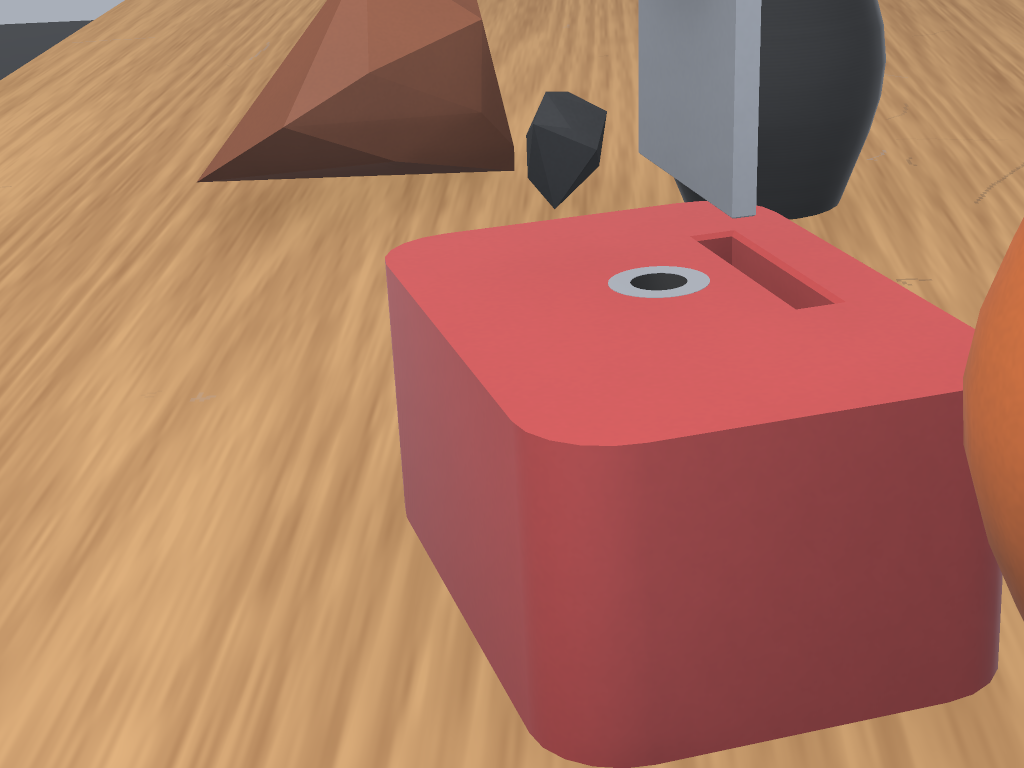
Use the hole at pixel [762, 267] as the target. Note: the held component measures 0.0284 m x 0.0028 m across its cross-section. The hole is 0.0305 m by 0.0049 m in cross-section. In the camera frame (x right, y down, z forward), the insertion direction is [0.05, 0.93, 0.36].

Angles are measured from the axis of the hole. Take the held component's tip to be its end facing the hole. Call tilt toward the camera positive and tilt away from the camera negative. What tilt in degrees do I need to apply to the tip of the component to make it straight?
+2°

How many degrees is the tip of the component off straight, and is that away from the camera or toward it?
2°, away from the camera

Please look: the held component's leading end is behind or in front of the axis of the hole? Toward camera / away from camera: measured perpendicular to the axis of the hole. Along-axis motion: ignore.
in front

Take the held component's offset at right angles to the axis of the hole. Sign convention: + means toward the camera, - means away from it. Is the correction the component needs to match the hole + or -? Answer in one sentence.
The correction is -.

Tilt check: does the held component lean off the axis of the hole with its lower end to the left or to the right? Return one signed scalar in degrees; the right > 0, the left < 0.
-2

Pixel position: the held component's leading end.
(693, 183)

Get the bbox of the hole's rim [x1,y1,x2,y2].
[695, 231, 838, 307]

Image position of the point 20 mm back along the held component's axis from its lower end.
(695, 9)

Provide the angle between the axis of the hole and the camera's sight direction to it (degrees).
72°

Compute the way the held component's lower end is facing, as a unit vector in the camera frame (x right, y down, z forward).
[0.03, 0.92, 0.39]

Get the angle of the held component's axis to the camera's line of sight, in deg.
74°

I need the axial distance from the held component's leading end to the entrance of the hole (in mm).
11.4 mm

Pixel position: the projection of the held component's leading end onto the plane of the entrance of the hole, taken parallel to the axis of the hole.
(695, 277)
